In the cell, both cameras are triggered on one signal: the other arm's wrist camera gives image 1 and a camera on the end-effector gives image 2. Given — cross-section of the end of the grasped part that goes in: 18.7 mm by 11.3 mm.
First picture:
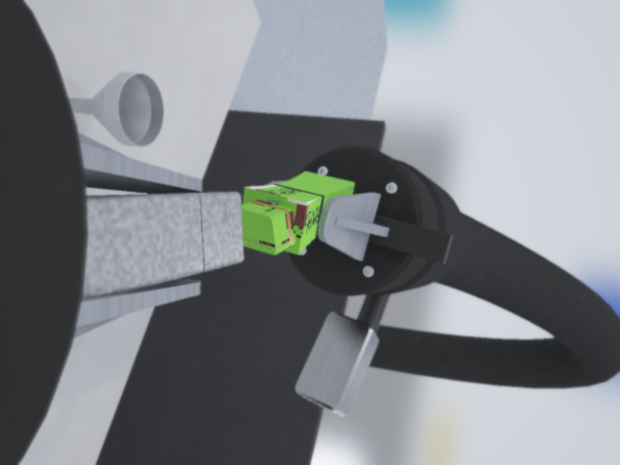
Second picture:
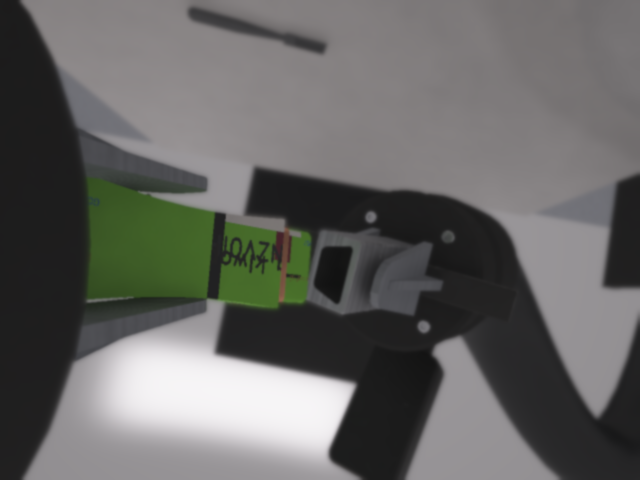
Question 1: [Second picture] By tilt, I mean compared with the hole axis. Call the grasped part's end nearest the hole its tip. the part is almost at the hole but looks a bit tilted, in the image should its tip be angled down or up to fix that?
its tip should be angled up.

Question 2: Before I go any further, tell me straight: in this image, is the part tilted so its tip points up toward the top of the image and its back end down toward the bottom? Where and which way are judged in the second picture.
No

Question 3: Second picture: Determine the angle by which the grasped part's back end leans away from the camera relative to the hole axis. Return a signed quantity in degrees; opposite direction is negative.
6

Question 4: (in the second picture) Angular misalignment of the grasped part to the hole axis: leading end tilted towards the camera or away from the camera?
Towards

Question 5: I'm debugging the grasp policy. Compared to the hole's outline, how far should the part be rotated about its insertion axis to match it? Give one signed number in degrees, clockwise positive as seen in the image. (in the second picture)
15°

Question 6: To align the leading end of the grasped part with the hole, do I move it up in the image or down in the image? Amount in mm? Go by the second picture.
1.2 mm down

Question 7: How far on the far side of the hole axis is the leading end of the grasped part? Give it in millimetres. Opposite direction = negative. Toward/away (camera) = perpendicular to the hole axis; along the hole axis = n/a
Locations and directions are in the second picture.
-3.2

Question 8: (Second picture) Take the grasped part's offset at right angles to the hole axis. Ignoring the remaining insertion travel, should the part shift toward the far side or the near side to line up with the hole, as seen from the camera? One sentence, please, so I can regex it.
It should shift toward the far side.
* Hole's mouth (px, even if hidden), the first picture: (201, 227)
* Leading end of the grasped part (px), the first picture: (250, 229)
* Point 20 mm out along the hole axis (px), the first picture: (247, 221)
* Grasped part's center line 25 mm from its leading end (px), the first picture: (286, 214)
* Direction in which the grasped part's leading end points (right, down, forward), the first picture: [-0.38, 0.22, -0.90]
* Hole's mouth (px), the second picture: (331, 271)
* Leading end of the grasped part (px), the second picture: (294, 267)
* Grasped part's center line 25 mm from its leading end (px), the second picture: (221, 258)
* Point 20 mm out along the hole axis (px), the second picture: (293, 271)
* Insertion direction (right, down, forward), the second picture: [0.55, 0.05, 0.83]
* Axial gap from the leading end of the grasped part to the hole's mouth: 24.2 mm
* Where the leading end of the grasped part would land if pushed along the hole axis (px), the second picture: (340, 267)
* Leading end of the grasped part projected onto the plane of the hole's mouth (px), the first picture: (195, 238)
